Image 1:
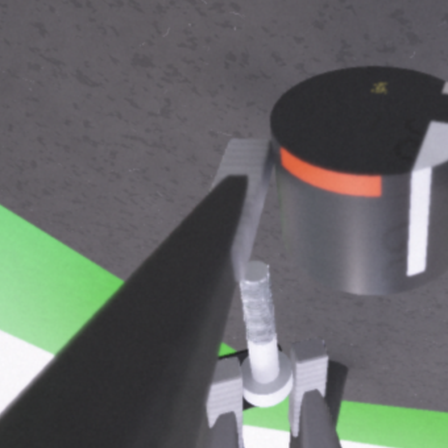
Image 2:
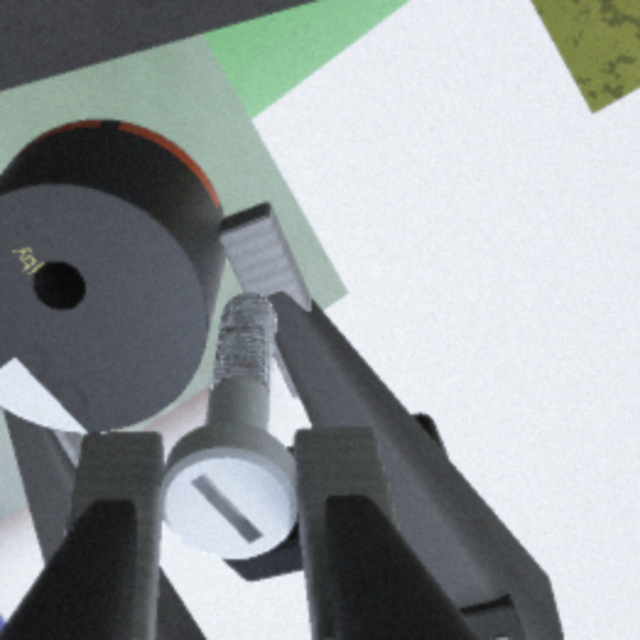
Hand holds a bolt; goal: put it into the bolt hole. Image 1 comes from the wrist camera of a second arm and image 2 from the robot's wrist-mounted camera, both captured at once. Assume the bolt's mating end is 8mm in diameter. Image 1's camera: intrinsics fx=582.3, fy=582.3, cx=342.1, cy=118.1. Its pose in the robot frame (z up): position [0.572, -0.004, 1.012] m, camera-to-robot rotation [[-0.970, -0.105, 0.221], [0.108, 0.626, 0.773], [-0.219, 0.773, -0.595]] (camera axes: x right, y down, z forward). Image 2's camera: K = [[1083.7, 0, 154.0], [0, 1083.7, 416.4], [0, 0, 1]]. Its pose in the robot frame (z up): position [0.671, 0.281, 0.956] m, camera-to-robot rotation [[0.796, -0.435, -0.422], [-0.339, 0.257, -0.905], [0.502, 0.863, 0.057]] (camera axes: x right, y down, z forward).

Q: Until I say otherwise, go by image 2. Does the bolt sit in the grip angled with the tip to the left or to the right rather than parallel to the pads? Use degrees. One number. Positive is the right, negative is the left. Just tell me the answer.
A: 5
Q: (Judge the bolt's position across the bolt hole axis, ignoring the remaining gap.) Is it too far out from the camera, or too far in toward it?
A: Too far in toward the camera, 12.1 mm.
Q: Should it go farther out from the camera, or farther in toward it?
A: Farther out from the camera, 12.1 mm.
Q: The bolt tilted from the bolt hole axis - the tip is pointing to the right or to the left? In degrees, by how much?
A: 2° left
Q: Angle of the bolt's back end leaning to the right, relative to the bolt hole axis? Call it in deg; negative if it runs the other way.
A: 2
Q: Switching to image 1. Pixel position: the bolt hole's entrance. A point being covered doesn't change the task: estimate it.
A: (369, 209)
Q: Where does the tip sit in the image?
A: (254, 271)
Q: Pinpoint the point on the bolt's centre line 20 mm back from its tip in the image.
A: (260, 324)
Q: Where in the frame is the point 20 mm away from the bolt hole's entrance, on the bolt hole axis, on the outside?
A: (370, 265)
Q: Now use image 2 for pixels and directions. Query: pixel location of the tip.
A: (249, 316)
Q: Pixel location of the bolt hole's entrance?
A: (59, 286)
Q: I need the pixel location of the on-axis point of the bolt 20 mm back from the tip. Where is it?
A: (240, 387)
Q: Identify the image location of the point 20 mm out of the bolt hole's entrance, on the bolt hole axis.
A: (27, 346)
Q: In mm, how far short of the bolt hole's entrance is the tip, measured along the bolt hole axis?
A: 11.4 mm
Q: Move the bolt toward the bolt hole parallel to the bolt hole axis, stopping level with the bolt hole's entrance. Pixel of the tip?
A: (255, 282)
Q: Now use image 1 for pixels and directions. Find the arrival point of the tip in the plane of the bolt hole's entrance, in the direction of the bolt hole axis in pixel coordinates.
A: (248, 237)
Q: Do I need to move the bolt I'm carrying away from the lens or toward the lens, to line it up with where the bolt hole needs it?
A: I need to move it away from the lens.
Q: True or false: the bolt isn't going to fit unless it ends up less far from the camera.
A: False
